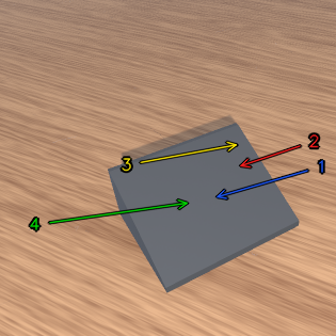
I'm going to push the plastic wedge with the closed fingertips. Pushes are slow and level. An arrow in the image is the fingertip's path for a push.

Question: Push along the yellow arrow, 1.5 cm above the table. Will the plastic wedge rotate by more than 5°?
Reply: Yes
